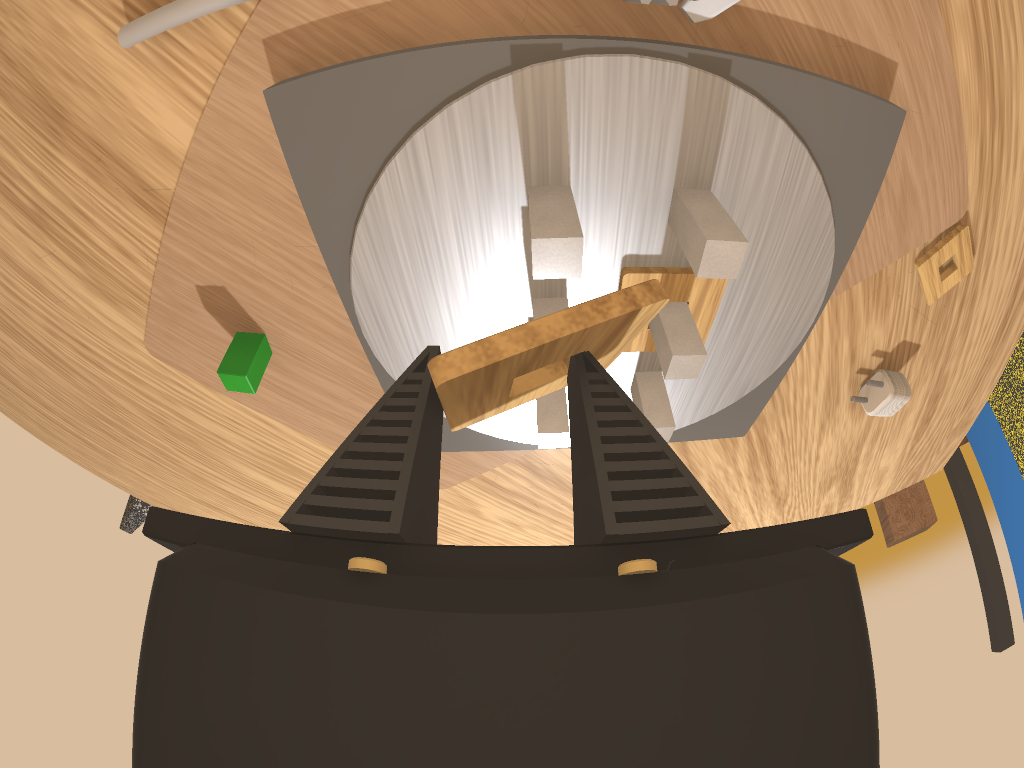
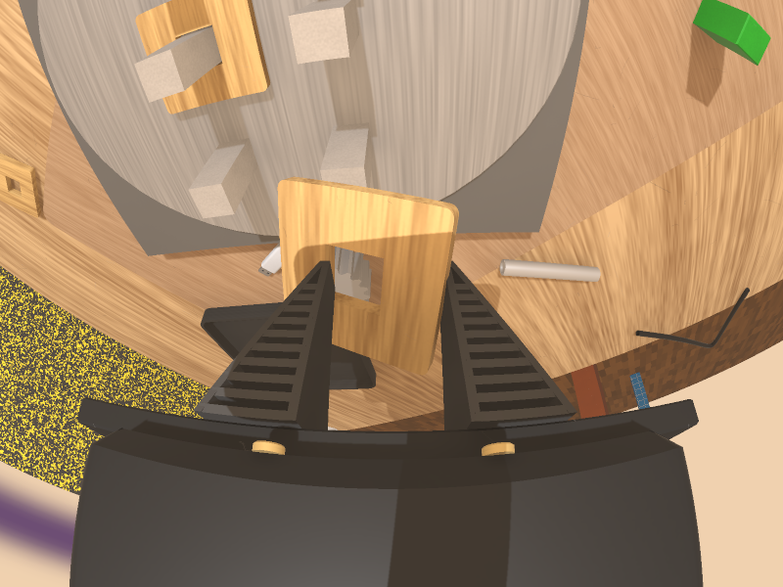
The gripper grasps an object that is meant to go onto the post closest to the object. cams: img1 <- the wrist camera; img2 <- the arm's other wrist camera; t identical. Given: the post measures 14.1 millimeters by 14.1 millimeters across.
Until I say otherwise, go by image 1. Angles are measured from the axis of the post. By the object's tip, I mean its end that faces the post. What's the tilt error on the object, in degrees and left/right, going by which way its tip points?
20° left
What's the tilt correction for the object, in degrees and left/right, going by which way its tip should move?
20° right
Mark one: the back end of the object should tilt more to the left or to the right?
left
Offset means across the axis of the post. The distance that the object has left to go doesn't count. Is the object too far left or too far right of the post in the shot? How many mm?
Left, 7 mm
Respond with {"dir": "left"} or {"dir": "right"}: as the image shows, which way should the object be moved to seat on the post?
{"dir": "right"}
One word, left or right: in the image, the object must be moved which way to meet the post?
right
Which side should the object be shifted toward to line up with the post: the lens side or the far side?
the far side
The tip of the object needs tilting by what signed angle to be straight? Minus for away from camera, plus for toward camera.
-26°
